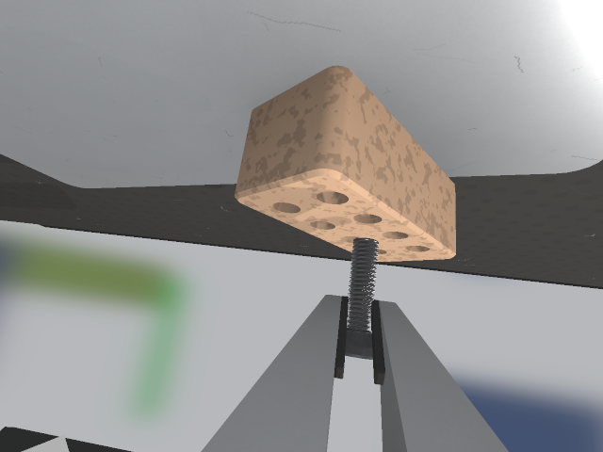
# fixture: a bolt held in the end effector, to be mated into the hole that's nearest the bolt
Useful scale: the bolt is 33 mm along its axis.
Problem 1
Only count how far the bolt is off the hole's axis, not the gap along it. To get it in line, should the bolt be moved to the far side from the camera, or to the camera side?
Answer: To the far side from the camera, 2.2 mm.
